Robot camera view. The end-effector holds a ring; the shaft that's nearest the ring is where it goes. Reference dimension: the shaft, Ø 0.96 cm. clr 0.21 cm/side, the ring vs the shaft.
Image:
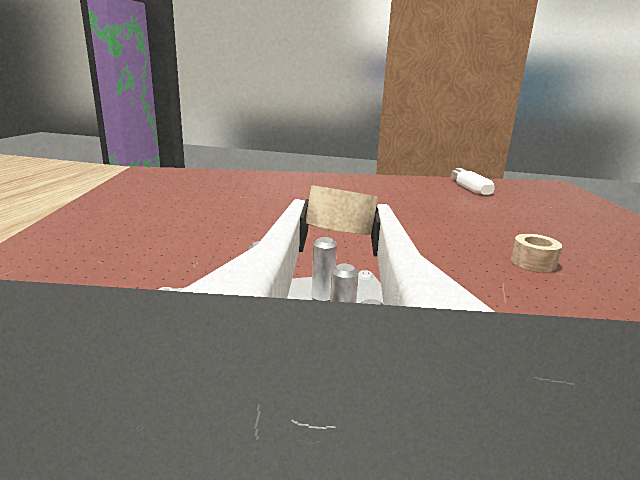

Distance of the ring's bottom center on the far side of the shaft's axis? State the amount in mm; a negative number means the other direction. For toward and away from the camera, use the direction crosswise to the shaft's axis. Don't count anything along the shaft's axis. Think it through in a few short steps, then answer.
Bottom at [338, 228], shaft at [345, 267]
Gap along the axis ≈ 14.5 mm
Pushed straight on, it lands at [335, 267]
Its miss has a component of 1.1 px toward the camera
Scale that way ≈ 1.23 px/mm
Offset = 1.1 / 1.23 = 0.9 mm
Final answer: -0.9
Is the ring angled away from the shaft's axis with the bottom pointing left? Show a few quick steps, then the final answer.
Bottom at [338, 228]
10 mm back along its center line: [343, 199]
If it were straight, that would be at [339, 199]
The difference has a component of 3.4 px right
At about 3.03 px/mm, that's 3.4 / 3.03 = 1.1 mm
Its rear end leans asin(1.1 / 10) = 6° that way, so its bottom points left
Final answer: Yes
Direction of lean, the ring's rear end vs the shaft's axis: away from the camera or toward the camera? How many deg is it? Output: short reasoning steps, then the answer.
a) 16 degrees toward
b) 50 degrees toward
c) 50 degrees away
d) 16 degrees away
Bottom at [338, 228]
10 mm back along its center line: [343, 199]
If it were straight, that would be at [339, 199]
The difference has a component of 2.4 px away from the camera
At about 0.87 px/mm, that's 2.4 / 0.87 = 2.8 mm
Its rear end leans asin(2.8 / 10) = 16° that way, so its bottom points toward the camera
Final answer: d
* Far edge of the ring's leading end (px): [337, 226]
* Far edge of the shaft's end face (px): [345, 263]
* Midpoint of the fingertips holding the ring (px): [340, 217]
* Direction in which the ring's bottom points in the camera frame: [-0.17, 0.98, 0.11]
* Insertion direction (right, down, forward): [-0.04, 0.93, 0.37]
